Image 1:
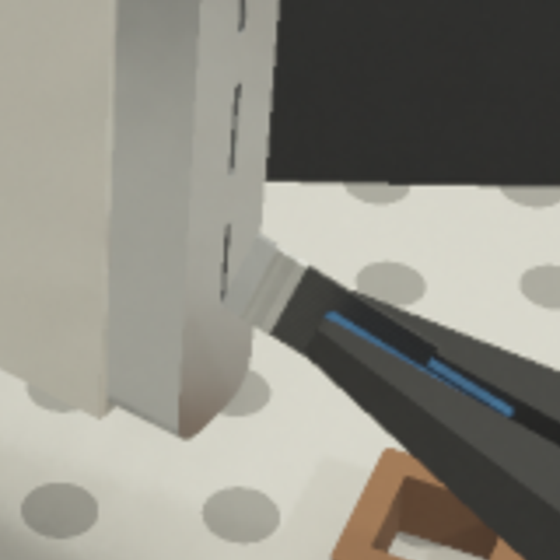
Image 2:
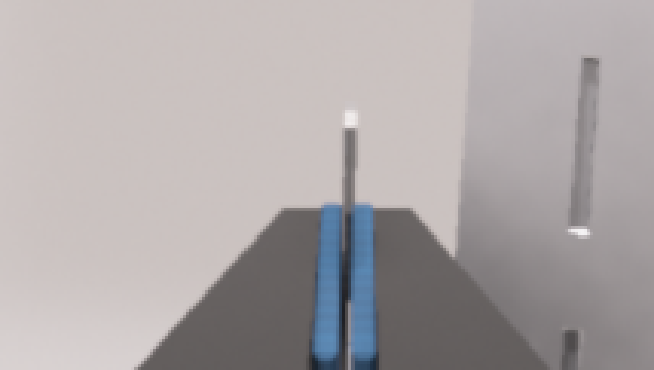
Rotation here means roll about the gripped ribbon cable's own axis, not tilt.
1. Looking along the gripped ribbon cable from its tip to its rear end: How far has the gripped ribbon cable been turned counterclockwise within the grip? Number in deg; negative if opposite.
2
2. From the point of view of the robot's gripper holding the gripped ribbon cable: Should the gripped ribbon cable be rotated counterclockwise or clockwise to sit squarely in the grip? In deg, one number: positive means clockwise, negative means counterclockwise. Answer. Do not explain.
-2
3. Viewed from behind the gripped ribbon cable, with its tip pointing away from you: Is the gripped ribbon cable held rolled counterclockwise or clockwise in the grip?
Clockwise
